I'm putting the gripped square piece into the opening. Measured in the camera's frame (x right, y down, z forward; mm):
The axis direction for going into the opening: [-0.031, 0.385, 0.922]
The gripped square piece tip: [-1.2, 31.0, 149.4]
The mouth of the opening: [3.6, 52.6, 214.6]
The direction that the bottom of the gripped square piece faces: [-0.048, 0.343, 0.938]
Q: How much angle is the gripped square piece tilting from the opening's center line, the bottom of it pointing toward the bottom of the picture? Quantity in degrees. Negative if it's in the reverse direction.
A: -3
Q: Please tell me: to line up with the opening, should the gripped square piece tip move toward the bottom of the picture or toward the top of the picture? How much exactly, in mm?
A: Up, 5.2 mm
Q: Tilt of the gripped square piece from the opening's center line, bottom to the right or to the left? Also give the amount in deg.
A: Left, 1 degree
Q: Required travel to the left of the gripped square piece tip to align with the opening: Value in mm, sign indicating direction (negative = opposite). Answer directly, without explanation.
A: -7.0
